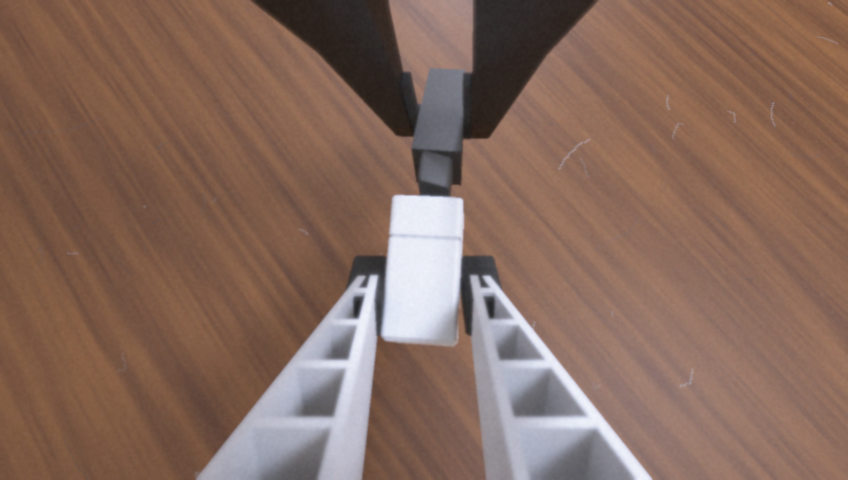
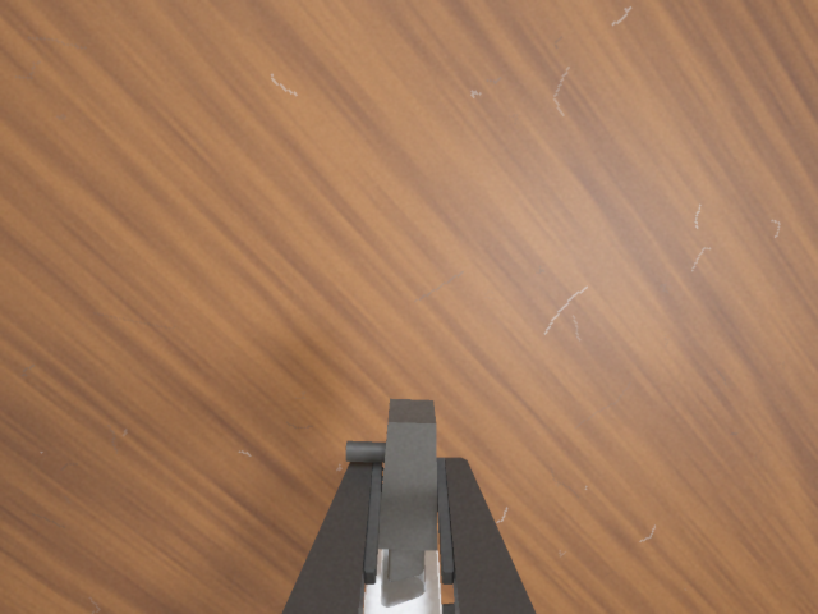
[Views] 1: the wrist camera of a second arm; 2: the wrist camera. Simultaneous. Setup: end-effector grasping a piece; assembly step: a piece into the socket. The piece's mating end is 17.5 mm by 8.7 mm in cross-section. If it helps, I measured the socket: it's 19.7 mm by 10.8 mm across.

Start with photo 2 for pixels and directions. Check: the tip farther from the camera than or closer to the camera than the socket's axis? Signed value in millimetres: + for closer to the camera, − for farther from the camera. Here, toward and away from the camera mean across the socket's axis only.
0.0
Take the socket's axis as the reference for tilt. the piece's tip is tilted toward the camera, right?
yes
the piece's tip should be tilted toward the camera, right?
no
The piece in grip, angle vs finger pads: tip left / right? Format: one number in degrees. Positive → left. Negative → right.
2
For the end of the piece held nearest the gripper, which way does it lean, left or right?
right
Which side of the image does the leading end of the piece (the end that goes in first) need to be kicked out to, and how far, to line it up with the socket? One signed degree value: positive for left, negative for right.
-2°
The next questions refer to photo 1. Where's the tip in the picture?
(434, 195)
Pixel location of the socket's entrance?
(430, 210)
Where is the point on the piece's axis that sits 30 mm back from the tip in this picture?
(444, 109)
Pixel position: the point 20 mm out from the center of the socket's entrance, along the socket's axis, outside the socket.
(434, 144)
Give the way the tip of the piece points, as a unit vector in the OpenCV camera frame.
[-0.12, 0.91, -0.39]
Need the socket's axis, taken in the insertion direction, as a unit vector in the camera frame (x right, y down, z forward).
[-0.07, 0.97, -0.22]
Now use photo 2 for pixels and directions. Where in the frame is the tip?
(405, 559)
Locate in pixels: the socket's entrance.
(403, 573)
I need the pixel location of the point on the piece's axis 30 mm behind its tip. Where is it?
(410, 448)
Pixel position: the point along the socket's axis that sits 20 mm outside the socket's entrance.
(402, 510)
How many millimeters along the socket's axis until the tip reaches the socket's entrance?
4.4 mm
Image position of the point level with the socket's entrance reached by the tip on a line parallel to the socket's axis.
(405, 573)
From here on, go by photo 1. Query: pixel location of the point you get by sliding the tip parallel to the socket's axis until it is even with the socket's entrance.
(433, 210)
